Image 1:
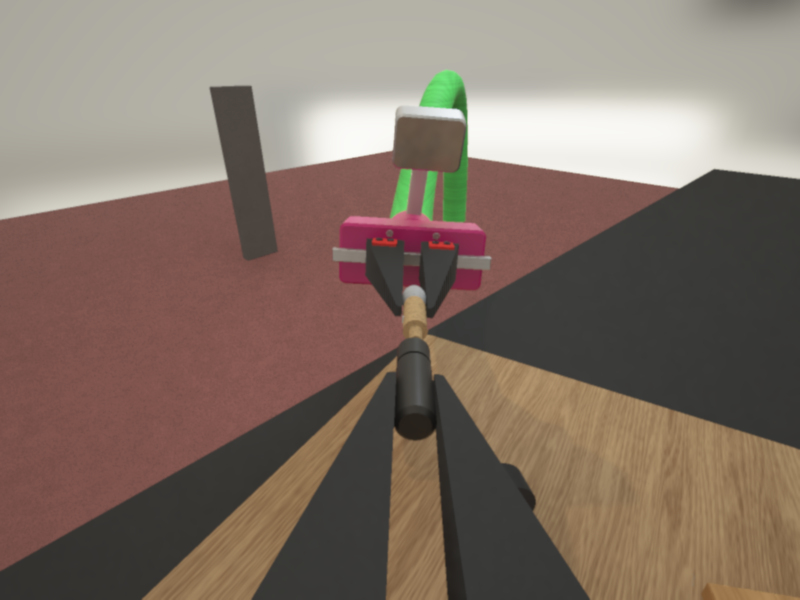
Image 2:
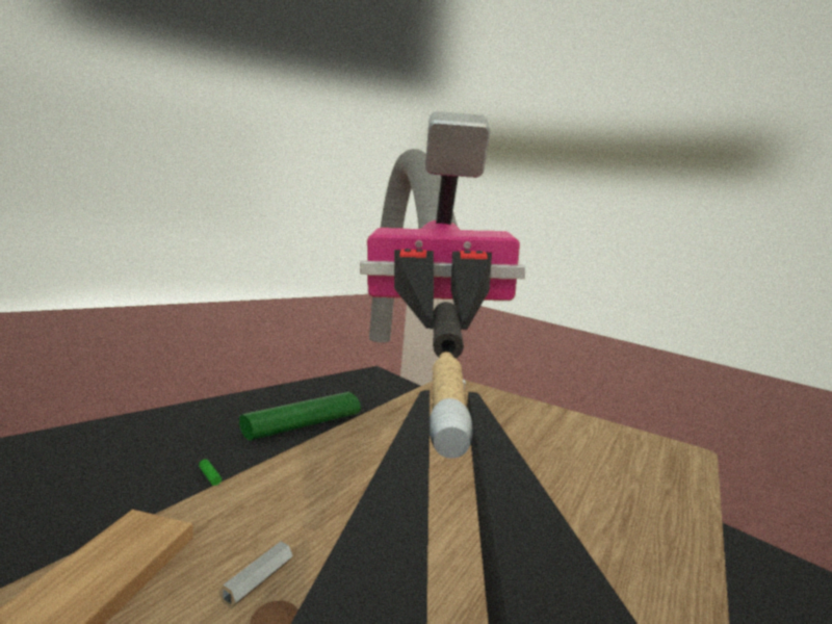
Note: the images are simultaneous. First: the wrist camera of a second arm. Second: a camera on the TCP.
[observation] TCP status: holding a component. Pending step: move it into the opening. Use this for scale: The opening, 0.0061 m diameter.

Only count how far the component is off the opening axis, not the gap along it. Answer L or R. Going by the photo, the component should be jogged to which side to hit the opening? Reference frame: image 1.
L
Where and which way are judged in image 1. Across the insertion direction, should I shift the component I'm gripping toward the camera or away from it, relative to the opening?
I should shift it toward the camera.
